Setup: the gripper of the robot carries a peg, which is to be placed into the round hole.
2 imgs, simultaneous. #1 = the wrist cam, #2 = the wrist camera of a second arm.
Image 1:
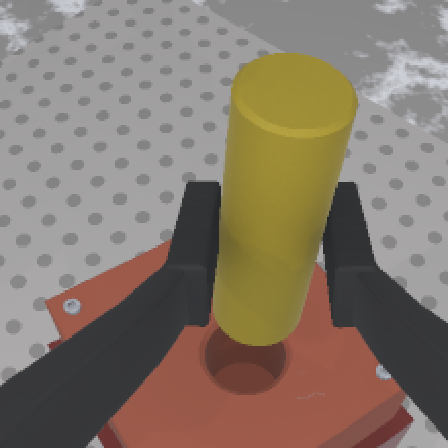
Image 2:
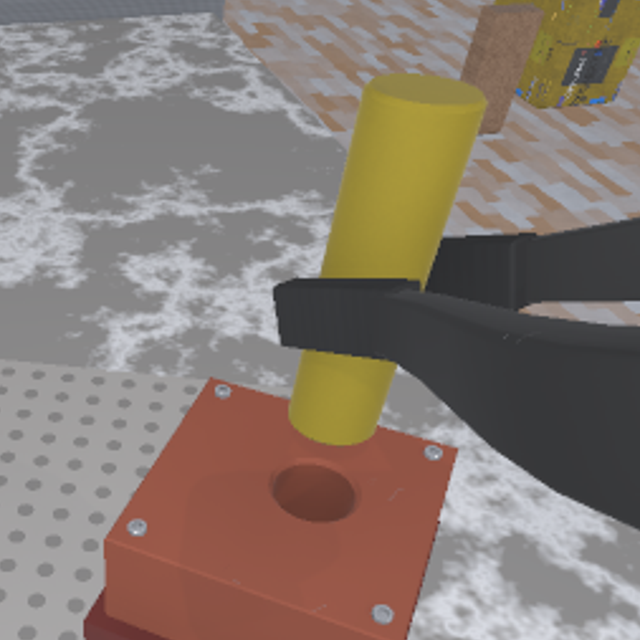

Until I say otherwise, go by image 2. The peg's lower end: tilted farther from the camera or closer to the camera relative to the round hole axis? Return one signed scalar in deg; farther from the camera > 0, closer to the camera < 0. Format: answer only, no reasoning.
-5
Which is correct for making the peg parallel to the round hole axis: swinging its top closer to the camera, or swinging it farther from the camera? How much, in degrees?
Closer, 5°
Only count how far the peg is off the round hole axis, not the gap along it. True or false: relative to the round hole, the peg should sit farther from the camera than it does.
False
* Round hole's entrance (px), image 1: (245, 352)
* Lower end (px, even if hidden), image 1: (256, 308)
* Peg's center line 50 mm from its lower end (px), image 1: (286, 144)
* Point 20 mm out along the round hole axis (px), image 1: (246, 313)
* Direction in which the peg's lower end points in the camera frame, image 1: [-0.13, 0.74, 0.66]
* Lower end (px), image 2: (330, 421)
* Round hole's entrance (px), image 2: (315, 488)
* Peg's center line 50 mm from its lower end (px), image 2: (403, 170)
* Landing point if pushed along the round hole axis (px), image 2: (314, 478)
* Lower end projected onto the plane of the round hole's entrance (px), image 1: (254, 342)
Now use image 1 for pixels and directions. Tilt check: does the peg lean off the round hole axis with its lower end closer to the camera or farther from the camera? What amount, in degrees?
Closer, 3°
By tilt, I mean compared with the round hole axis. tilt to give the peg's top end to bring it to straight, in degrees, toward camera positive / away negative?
+3°
